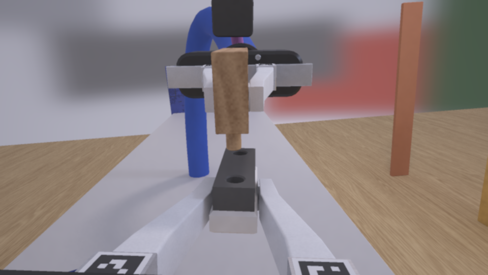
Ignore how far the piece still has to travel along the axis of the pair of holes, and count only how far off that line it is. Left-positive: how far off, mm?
1.4 mm
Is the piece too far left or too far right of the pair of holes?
left
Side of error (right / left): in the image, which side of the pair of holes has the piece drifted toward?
Left
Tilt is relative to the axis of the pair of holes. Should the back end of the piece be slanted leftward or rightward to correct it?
It should be slanted rightward.
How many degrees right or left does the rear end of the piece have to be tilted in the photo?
2° right.
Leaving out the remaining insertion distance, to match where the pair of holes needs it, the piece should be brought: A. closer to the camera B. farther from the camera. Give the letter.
A
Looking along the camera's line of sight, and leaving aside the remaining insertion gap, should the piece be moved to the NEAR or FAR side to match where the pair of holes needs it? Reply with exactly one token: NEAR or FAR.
NEAR
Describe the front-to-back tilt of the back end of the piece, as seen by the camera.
Leaning toward the camera
